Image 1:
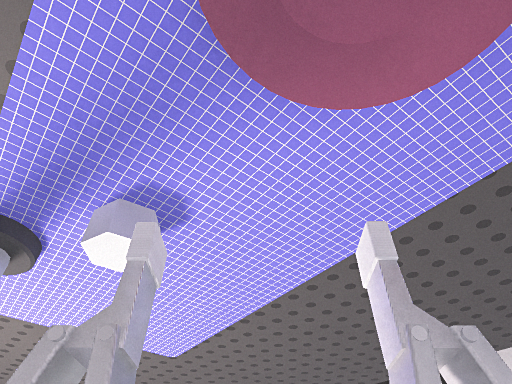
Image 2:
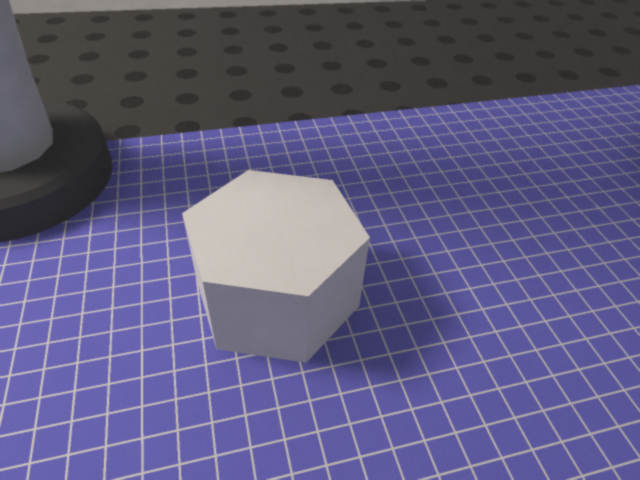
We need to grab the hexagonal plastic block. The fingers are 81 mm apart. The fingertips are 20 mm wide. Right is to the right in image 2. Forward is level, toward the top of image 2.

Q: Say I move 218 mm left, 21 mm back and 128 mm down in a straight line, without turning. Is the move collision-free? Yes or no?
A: No
